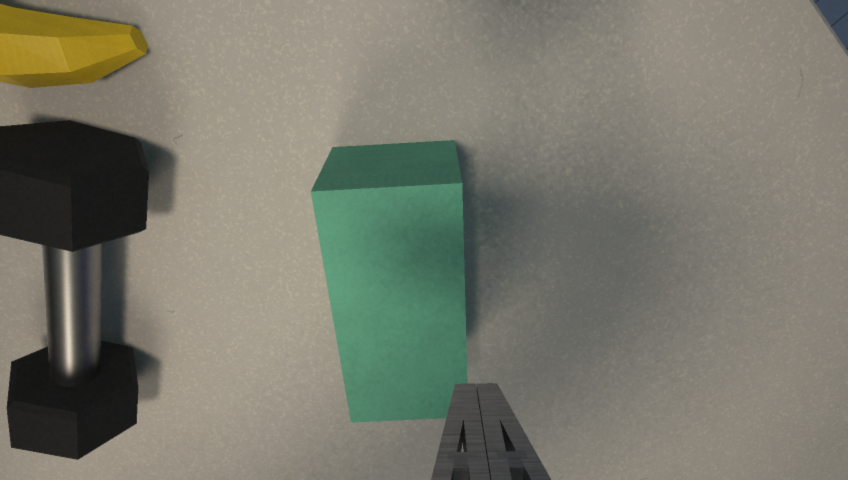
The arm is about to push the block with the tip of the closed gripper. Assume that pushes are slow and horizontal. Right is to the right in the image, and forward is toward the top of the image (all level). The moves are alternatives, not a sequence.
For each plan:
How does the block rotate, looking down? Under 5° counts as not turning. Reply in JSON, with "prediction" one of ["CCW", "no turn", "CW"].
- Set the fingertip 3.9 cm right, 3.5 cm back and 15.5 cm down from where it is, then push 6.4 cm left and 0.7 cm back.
{"prediction": "CCW"}
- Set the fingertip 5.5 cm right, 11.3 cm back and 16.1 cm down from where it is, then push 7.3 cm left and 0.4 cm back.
{"prediction": "CW"}
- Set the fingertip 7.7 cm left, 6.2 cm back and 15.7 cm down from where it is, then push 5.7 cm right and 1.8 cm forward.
{"prediction": "CW"}
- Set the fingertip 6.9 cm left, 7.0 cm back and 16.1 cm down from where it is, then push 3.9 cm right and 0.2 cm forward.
{"prediction": "no turn"}
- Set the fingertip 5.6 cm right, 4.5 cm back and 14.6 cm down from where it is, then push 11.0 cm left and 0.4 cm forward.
{"prediction": "CCW"}
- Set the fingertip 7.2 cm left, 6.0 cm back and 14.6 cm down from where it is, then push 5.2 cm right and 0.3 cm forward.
{"prediction": "CW"}
